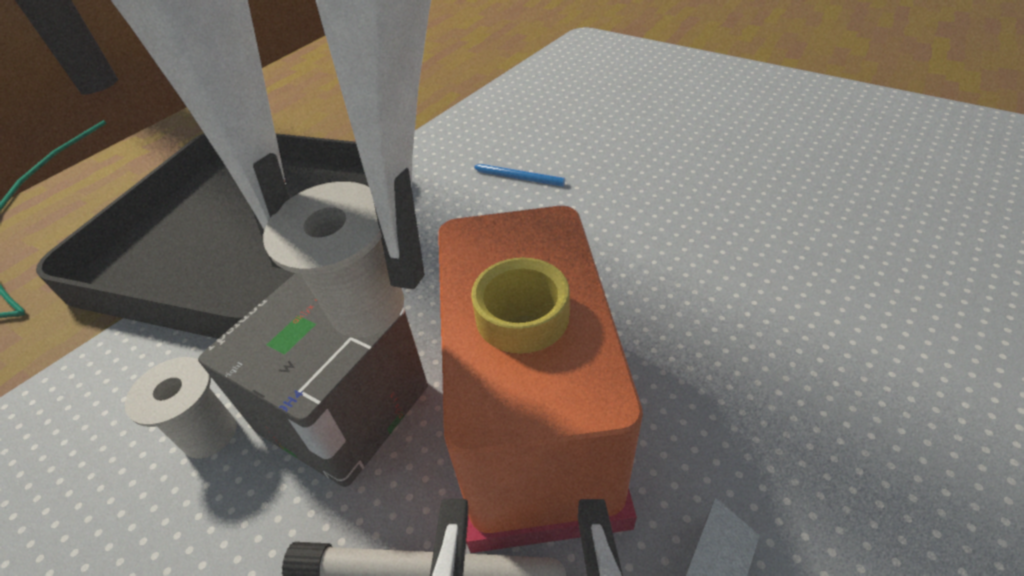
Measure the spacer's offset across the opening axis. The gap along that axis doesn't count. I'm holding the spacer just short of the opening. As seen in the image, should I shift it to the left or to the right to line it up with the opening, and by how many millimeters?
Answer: To the right, 44 mm
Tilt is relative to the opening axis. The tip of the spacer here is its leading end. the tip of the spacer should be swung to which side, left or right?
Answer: left
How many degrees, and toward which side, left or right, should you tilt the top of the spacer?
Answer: 2.8 degrees, right
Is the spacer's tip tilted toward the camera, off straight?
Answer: No.
